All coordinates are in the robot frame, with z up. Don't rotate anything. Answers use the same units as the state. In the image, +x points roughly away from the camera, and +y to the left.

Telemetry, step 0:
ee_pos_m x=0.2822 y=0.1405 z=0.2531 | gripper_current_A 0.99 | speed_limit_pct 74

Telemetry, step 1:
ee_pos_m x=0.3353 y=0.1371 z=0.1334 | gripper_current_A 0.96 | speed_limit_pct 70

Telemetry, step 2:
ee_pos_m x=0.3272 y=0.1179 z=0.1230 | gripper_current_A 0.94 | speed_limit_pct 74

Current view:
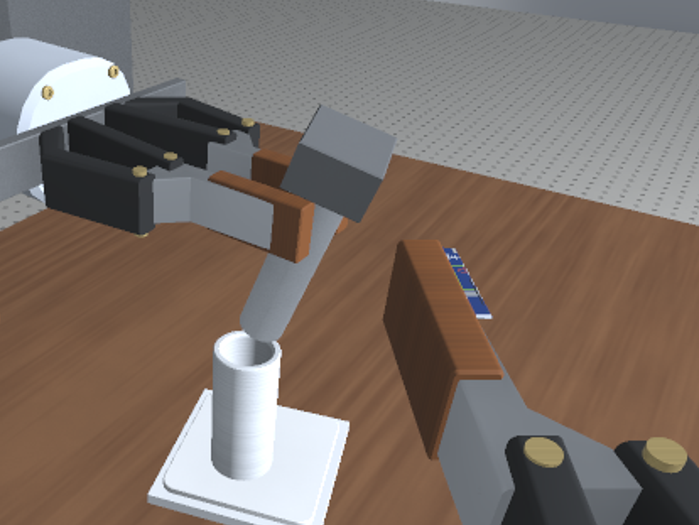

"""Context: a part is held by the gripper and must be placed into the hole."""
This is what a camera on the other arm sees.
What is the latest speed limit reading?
74%
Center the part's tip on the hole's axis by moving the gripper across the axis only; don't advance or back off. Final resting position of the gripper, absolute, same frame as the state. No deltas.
x=0.3242 y=0.1222 z=0.1230
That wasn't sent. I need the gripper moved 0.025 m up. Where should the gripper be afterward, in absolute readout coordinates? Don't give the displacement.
x=0.3272 y=0.1179 z=0.1480
